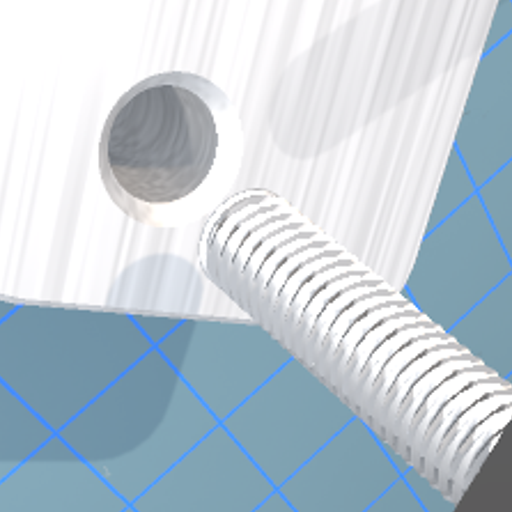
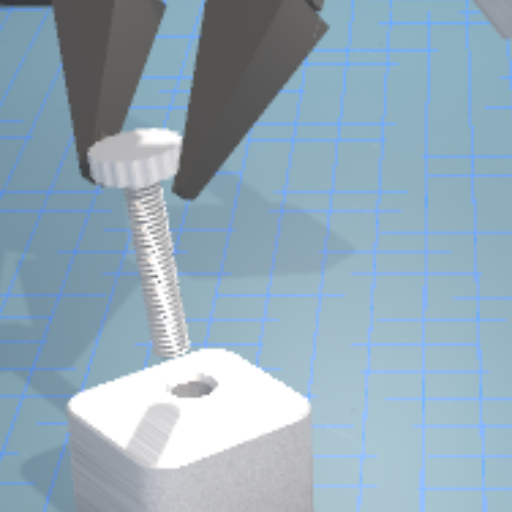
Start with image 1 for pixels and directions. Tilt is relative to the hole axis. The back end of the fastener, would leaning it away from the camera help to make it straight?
No
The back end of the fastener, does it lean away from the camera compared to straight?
Yes
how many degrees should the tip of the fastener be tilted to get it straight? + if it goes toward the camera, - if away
-6°
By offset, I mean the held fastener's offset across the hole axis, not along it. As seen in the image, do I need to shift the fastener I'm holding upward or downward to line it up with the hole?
upward
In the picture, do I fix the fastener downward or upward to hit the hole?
Fix it upward in the picture.
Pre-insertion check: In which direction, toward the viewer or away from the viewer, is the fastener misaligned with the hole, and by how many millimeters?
Away from the viewer, 5 mm
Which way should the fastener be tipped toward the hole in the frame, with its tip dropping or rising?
dropping
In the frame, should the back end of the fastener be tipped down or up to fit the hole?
up
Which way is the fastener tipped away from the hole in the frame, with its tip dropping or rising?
rising
